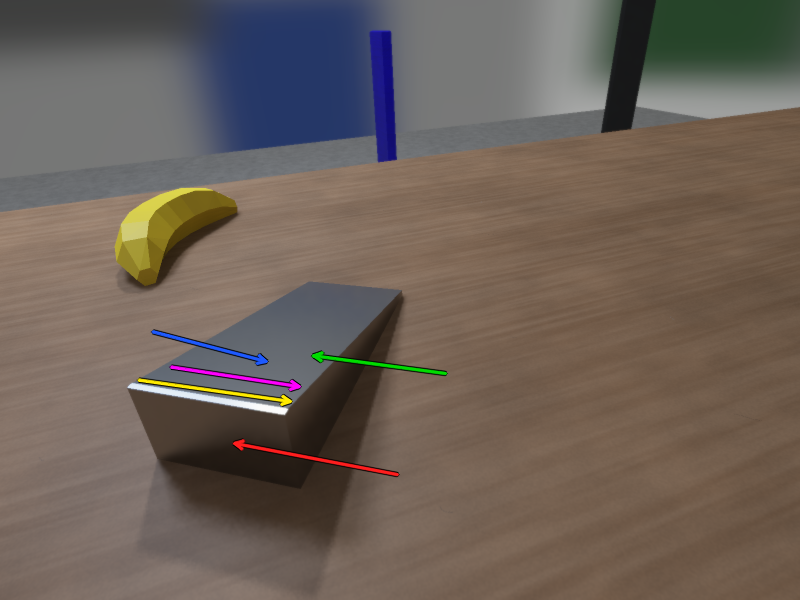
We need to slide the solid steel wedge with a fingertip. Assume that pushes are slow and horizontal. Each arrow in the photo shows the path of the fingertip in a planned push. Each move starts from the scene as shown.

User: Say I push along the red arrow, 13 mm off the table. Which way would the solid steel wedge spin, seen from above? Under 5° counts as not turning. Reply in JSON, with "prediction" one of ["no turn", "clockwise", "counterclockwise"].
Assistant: {"prediction": "clockwise"}

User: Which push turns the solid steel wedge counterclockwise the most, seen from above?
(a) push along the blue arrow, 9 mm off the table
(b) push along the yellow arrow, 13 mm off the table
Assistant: (b)
